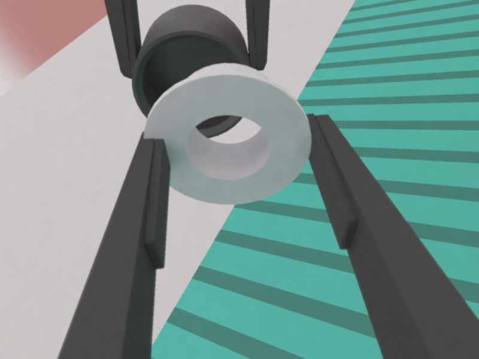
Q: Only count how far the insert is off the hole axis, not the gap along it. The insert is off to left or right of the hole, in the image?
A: Right

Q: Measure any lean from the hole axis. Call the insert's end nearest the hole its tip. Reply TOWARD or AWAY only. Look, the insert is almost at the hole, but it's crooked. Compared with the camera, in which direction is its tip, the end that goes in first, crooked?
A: TOWARD
